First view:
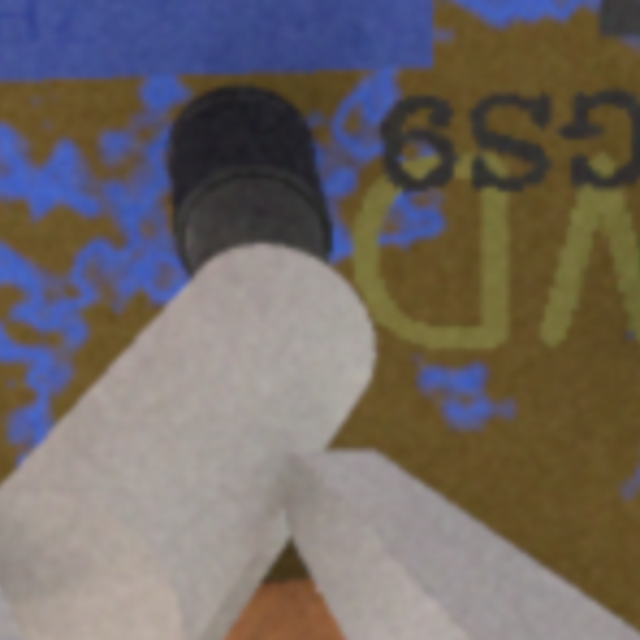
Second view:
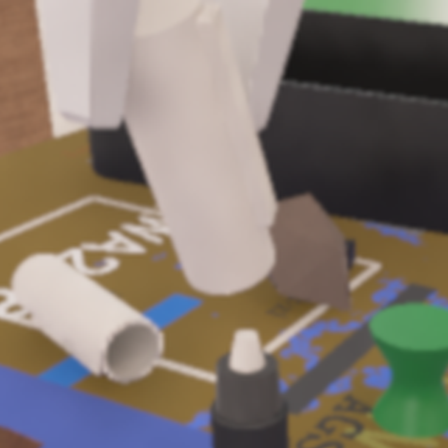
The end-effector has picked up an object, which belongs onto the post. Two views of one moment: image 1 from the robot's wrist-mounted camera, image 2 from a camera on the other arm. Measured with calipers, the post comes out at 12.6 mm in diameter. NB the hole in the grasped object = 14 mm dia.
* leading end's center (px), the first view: (277, 333)
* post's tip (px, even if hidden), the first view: (263, 302)
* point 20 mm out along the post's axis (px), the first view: (279, 401)
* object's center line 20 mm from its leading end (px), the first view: (200, 430)
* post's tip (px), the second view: (246, 334)
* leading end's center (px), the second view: (230, 264)
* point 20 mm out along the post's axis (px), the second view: (241, 231)
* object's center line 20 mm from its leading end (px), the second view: (199, 171)
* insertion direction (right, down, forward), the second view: [-0.05, 0.87, 0.49]
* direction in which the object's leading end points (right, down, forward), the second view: [0.12, 0.68, 0.73]
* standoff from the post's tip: 13.2 mm
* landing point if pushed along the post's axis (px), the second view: (234, 330)
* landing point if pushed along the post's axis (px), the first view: (266, 272)
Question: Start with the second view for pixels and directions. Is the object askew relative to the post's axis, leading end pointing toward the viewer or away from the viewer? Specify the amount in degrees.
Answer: 16 degrees away
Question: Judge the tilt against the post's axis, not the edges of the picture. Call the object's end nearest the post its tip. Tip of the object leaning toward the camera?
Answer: No
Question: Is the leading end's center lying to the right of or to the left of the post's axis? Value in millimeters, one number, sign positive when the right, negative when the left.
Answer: -2.1
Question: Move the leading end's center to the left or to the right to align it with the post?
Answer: right
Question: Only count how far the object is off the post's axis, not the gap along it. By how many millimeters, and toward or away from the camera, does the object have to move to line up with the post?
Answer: 1.9 mm toward the camera.
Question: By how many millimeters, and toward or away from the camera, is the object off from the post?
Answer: 1.9 mm away from the camera.
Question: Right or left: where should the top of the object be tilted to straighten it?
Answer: right
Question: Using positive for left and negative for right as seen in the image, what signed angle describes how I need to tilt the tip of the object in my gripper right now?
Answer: 12°
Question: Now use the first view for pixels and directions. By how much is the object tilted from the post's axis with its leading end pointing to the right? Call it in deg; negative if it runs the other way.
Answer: 20
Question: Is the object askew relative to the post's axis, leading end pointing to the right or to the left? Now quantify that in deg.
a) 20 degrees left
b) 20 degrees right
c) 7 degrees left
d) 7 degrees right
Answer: b
